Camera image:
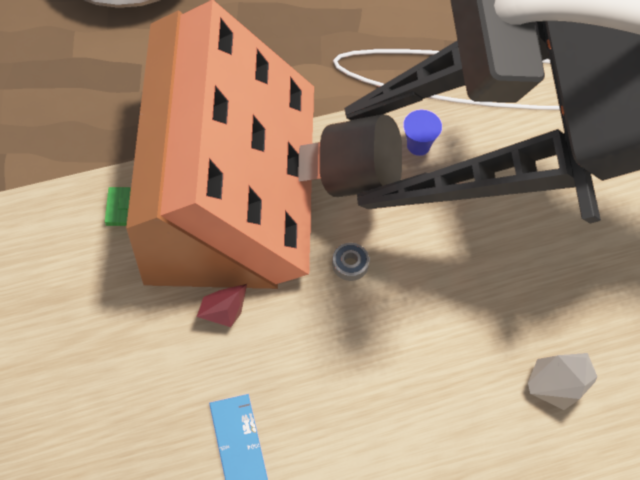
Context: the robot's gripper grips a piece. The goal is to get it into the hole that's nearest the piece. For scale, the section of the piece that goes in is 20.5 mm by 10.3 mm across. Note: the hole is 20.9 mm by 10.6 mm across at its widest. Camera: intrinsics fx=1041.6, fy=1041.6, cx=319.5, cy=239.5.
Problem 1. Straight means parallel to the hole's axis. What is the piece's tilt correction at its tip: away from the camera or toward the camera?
The tip needs 6° toward the camera.
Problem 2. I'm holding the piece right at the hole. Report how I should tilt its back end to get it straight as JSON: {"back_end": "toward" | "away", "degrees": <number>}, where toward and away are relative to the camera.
{"back_end": "away", "degrees": 6}
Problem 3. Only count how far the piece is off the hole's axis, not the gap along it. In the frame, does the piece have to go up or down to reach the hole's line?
It has to go up in the frame.
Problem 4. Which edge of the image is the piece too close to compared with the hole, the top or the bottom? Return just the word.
bottom
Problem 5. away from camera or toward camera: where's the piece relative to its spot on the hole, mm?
away from camera, 6 mm
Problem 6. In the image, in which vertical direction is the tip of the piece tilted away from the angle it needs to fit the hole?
Up
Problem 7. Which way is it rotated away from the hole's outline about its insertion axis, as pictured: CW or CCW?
CCW
